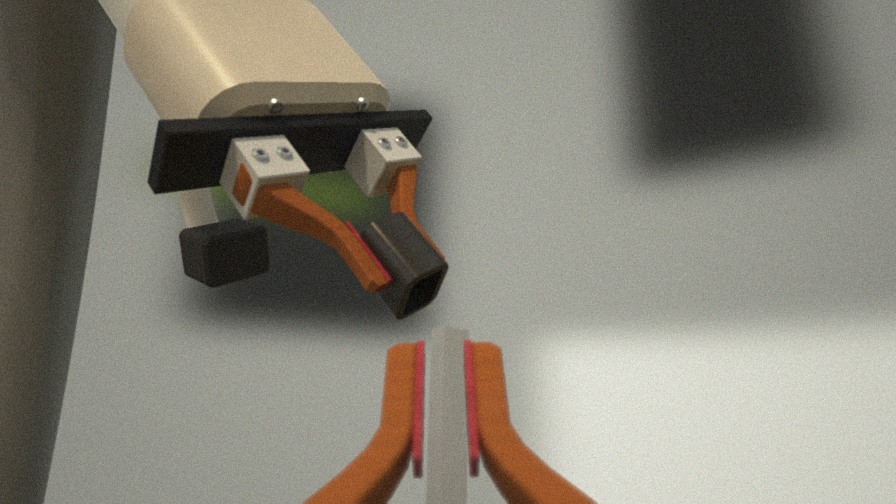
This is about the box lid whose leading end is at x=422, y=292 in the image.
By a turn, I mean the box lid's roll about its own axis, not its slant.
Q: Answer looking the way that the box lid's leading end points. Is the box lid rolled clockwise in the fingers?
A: yes
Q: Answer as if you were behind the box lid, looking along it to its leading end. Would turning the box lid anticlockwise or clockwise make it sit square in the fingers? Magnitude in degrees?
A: anticlockwise, 14°
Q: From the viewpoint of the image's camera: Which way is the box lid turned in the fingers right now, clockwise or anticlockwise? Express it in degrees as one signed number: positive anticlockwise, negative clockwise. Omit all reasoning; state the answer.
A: 14
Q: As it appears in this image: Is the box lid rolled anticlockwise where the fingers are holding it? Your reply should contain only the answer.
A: yes
